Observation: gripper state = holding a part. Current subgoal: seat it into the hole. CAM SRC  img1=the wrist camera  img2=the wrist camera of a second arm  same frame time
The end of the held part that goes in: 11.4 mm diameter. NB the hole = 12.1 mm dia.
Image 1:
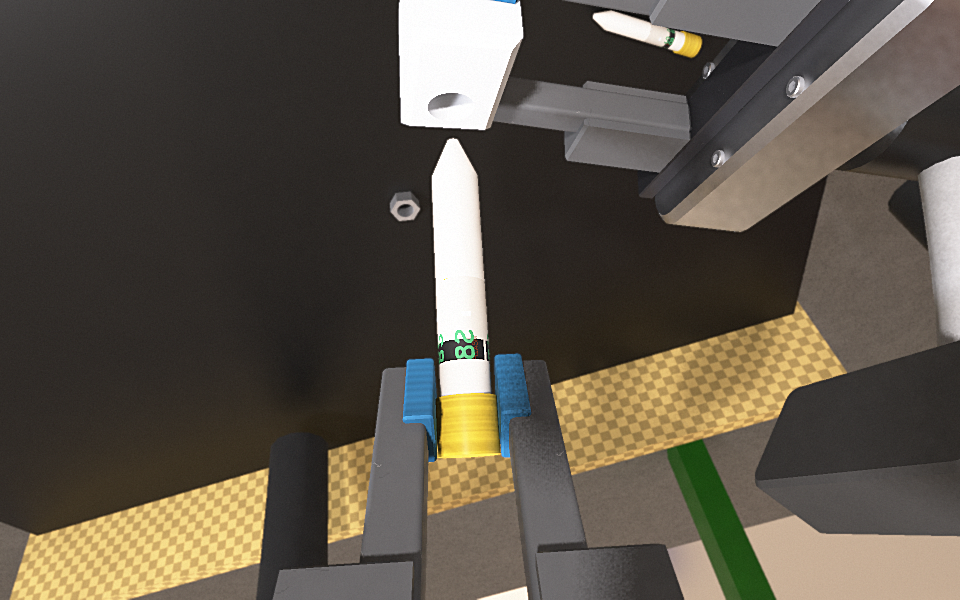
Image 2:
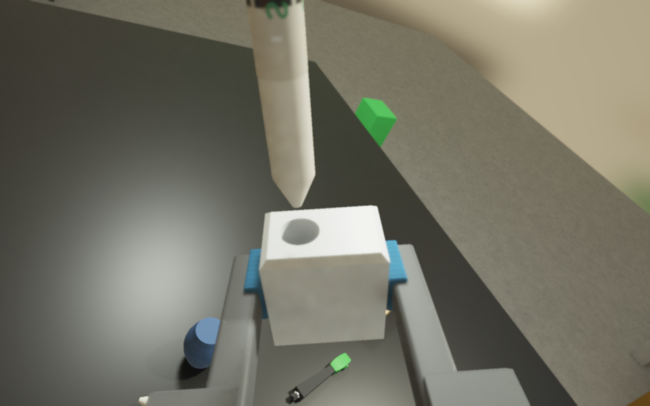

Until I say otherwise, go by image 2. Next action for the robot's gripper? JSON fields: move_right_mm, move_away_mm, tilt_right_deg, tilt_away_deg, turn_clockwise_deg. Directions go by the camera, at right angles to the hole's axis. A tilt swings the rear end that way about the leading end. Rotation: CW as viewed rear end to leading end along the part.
{"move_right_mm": 0.0, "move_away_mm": 0.0, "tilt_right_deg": 0, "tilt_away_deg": 0, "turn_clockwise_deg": 0}
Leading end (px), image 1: [452, 141]
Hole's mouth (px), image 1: [451, 107]
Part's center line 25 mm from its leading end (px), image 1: [457, 232]
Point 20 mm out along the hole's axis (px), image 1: [454, 176]
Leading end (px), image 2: [296, 204]
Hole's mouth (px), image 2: [299, 231]
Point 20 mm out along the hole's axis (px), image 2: [293, 175]
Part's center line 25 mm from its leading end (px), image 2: [288, 124]
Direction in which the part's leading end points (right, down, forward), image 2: [0.04, 0.79, 0.62]
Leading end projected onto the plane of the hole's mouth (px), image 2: [299, 231]
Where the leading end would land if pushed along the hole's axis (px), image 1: [451, 107]
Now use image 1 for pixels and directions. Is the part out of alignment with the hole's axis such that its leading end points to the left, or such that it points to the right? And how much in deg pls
0°
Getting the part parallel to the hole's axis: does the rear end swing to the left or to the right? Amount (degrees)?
0°
